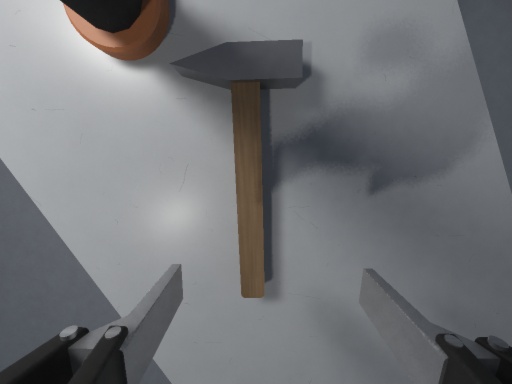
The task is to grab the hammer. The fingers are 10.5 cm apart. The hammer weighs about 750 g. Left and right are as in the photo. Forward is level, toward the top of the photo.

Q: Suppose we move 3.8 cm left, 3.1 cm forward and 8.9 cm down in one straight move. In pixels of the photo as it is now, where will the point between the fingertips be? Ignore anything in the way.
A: (228, 198)

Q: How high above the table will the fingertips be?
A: 3.2 cm

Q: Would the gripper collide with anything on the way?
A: No
